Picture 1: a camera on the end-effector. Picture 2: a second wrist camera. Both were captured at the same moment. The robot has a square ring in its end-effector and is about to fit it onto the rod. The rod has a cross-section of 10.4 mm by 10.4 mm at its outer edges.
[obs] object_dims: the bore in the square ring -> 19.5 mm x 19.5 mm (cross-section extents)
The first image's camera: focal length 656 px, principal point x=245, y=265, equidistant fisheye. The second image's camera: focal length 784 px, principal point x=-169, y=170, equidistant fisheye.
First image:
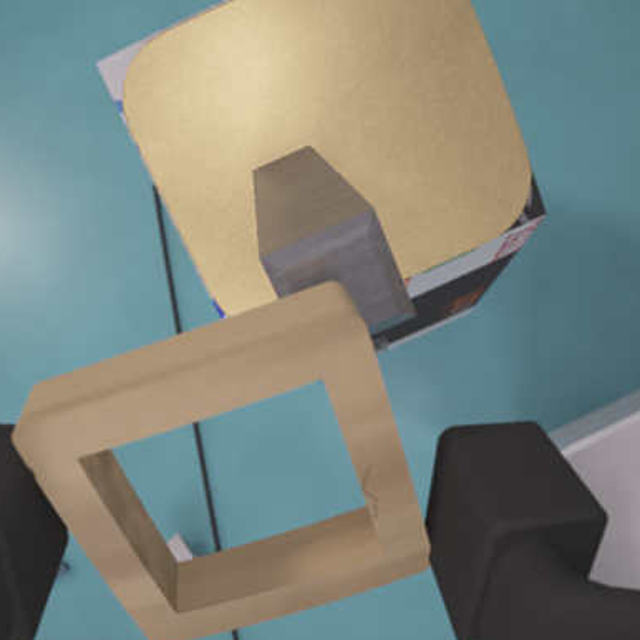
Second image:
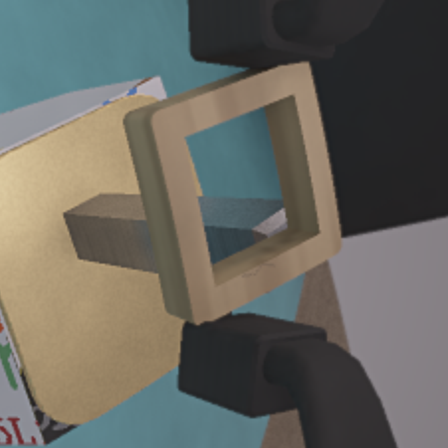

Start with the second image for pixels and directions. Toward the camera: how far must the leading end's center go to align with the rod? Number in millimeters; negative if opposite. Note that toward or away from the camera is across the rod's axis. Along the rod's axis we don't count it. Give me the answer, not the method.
-15.8
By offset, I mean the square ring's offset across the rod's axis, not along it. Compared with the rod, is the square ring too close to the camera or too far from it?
Too close
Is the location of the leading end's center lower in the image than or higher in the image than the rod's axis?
Higher
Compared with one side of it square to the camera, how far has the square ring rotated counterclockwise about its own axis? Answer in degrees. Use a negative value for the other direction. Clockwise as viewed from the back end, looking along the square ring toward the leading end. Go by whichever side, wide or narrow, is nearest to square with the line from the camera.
23
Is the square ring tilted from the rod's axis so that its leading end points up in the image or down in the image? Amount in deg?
4 deg up
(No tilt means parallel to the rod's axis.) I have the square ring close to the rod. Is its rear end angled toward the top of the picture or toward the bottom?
Bottom
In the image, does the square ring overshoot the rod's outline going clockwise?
Yes.
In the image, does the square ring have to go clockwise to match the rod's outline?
No.
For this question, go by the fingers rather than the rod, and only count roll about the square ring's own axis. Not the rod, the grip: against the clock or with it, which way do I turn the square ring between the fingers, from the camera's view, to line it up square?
with
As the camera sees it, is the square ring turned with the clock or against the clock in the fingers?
against
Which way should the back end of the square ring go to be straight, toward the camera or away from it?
Away from the camera, by 4°.
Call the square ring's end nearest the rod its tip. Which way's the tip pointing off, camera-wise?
Away from the camera.
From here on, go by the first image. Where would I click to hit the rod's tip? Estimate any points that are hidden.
x=342, y=293
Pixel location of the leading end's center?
x=236, y=463
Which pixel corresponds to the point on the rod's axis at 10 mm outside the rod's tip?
x=363, y=338
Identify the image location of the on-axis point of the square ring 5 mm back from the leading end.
x=239, y=499
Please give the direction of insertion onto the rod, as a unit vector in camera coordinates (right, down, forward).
[0.00, -0.27, 0.96]
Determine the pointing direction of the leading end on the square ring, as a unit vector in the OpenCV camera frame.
[-0.06, -0.34, 0.94]
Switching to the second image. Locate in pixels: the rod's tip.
x=289, y=246
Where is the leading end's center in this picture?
x=225, y=184
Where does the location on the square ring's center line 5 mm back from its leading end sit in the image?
x=248, y=187
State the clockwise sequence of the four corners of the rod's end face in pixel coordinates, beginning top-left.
x=267, y=234, x=298, y=212, x=309, y=258, x=278, y=281
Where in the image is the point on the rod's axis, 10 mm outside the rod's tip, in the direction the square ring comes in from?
x=338, y=252
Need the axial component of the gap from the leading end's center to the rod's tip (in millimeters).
1.7
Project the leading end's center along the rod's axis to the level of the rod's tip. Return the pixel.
x=217, y=184
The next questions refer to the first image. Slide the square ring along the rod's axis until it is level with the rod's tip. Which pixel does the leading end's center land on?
x=236, y=453
